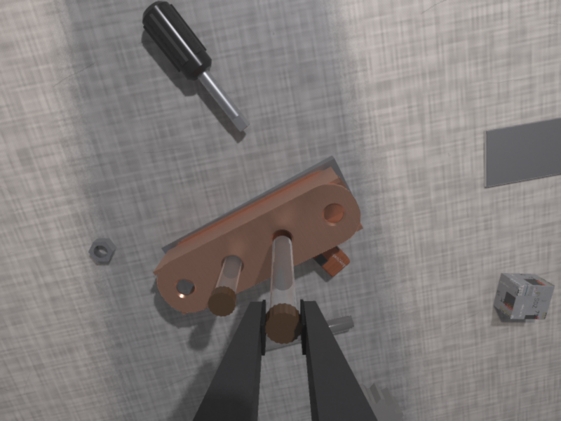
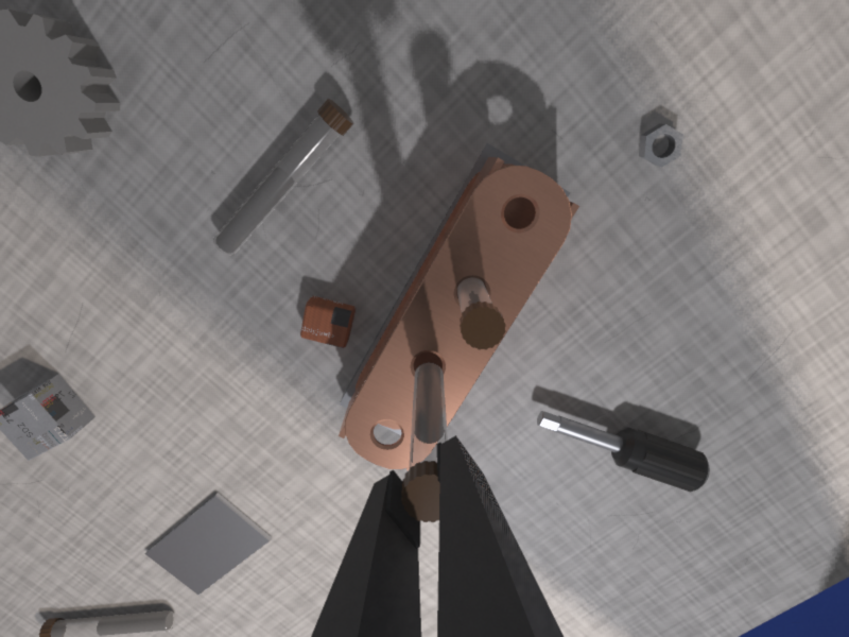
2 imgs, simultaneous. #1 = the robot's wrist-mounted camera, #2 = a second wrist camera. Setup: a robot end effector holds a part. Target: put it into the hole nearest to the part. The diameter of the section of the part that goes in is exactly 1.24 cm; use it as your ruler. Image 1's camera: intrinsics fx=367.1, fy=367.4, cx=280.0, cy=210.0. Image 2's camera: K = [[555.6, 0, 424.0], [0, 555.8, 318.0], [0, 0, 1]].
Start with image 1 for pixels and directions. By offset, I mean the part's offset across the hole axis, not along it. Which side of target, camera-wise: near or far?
Near.
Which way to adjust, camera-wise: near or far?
Far.
